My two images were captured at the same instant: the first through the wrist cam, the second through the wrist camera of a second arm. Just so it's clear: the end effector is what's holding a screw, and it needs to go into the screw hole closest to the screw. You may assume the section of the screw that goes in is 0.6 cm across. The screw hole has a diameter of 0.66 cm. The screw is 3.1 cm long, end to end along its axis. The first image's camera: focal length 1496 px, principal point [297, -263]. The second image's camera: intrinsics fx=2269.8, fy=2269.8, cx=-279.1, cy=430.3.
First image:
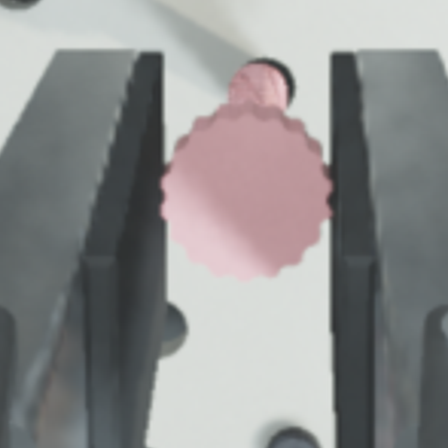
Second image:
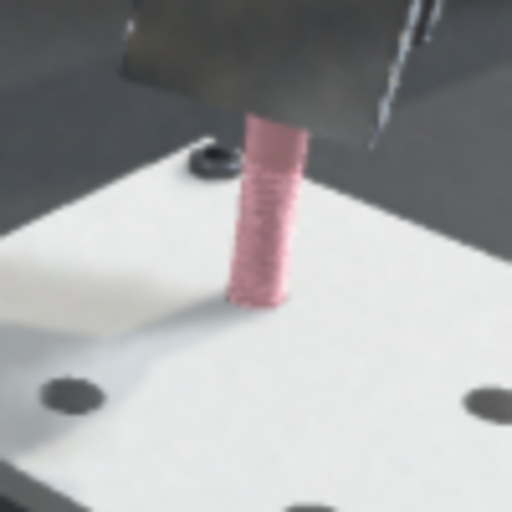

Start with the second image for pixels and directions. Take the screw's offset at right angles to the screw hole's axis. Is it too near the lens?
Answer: Yes

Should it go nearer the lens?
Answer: No

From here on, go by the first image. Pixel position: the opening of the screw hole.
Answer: [265, 87]

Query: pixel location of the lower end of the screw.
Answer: [256, 90]

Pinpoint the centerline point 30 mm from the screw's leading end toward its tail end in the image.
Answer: [246, 193]

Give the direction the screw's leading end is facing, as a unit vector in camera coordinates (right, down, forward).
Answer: [0.00, -0.06, 1.00]

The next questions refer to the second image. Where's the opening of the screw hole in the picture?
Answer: [255, 293]

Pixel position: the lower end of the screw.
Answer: [255, 297]

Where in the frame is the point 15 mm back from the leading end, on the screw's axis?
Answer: [273, 166]

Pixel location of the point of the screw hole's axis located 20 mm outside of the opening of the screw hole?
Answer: [279, 117]

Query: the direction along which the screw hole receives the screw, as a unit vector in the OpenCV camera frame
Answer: [0.02, 0.83, 0.56]

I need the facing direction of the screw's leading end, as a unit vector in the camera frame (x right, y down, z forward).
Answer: [0.02, 0.83, 0.56]

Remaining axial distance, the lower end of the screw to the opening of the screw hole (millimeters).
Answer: 0.1 mm

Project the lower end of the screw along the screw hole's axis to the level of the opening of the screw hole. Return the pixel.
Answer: [255, 298]

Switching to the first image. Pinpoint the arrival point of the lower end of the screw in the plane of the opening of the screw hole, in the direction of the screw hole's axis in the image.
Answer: [256, 89]
